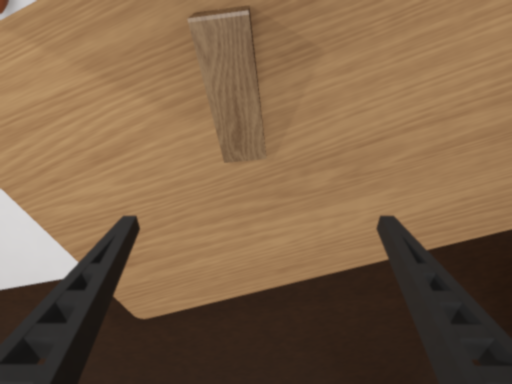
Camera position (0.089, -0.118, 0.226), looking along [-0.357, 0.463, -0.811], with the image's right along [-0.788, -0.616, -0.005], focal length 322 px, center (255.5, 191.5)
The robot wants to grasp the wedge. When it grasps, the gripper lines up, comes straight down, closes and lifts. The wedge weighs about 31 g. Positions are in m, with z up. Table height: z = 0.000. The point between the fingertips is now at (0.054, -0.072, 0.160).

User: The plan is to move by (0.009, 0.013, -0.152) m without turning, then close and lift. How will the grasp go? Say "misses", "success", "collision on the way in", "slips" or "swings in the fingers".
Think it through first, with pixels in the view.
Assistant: Open fingertips: (186, 75) and (284, 74)
Their height above the table: 0.008 m
Way in: clear.
The fingers overlap it by 0.010 m from their tips.
Width at the pads: 0.034 m
Once gripped, the pads press on it about 5° from head-on.
Weight: about 31 g
Center of mass: (231, 77), 0.002 m horizontally from the middle of where it's gripped
The pads can hold that.
Answer: success

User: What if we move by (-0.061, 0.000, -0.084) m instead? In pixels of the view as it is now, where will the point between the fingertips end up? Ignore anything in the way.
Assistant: (345, 173)

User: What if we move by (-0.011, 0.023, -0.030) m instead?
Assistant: (243, 220)

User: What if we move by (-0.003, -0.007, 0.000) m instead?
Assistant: (283, 209)

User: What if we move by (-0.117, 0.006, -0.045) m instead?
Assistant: (427, 277)

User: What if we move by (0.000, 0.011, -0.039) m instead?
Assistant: (240, 171)

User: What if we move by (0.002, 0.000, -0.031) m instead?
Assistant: (254, 160)

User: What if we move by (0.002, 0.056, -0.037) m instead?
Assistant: (176, 240)

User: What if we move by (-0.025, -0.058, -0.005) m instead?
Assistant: (502, 107)
